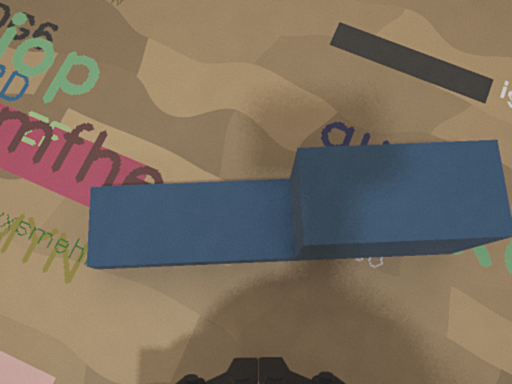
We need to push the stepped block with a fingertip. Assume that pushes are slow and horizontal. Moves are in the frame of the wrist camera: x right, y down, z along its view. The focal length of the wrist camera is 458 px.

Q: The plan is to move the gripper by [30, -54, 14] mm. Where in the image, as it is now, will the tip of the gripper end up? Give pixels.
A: [338, 216]

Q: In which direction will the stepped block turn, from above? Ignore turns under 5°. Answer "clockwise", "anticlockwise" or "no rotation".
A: no rotation
